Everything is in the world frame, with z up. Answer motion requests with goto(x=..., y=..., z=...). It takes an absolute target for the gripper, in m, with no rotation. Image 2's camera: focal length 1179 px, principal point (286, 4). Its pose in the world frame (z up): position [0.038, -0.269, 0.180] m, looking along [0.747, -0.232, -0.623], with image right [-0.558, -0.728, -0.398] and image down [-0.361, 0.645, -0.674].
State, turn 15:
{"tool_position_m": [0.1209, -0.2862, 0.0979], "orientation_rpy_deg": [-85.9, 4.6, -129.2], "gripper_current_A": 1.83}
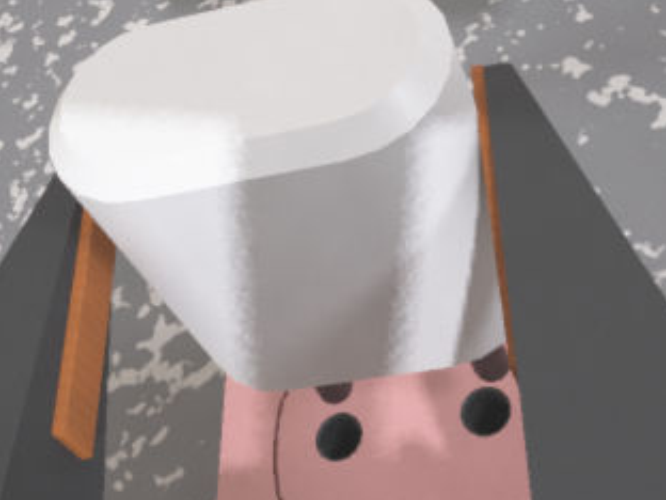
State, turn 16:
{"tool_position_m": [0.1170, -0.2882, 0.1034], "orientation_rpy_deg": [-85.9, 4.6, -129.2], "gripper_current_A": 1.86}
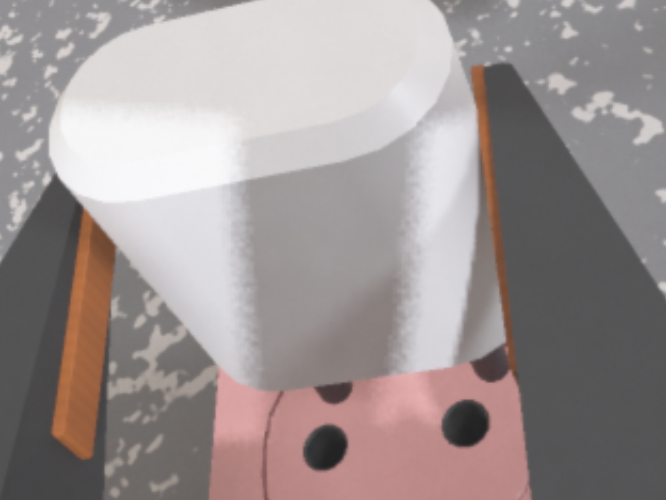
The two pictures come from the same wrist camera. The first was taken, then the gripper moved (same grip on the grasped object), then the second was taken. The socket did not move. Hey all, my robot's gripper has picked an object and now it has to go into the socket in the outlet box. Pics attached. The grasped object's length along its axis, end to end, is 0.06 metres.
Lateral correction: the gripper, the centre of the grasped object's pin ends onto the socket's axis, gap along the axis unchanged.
goto(x=0.1220, y=-0.2828, z=0.1034)
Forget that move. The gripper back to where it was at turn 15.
goto(x=0.1209, y=-0.2862, z=0.0979)
